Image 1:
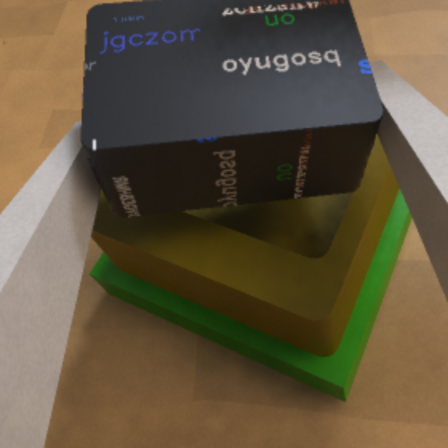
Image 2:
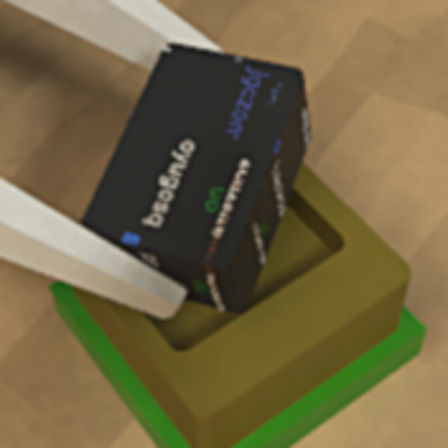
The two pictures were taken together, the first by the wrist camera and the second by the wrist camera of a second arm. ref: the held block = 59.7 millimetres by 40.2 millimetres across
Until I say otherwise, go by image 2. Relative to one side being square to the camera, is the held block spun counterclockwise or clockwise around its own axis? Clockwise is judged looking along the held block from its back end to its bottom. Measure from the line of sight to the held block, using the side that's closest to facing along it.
clockwise
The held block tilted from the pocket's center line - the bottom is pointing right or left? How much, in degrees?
right, 7°
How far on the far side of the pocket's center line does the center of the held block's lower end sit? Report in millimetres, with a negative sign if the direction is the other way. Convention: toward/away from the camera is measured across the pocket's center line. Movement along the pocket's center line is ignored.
3.6
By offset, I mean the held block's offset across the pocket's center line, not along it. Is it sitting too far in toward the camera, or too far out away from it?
Too far out away from it
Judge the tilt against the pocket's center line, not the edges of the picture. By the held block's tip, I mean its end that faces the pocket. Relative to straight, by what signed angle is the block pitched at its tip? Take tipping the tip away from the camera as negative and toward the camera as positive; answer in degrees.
-7°
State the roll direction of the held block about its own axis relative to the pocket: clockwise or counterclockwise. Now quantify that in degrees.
counterclockwise, 33°
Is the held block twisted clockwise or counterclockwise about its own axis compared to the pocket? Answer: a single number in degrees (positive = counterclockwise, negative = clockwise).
33
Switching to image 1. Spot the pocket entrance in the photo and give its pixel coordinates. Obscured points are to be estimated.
(249, 162)
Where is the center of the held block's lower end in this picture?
(230, 135)
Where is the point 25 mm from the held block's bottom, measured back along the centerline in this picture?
(227, 69)
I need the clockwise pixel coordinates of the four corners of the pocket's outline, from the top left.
(193, 85), (378, 134), (323, 263), (123, 189)
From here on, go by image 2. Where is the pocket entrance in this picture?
(223, 250)
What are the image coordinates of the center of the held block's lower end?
(212, 202)
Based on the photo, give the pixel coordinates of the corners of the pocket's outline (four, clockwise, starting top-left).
(97, 255), (263, 157), (350, 244), (178, 357)
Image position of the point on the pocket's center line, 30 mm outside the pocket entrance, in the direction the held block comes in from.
(220, 186)
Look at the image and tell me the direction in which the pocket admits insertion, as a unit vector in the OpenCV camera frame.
[0.03, 0.58, 0.82]
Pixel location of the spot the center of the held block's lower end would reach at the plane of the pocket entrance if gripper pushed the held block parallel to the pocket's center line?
(214, 240)
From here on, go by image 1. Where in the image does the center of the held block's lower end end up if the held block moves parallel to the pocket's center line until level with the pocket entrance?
(243, 174)
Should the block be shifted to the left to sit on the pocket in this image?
No
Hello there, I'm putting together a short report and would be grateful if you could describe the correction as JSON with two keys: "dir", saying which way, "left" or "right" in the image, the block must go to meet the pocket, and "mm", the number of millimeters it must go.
{"dir": "right", "mm": 2.8}
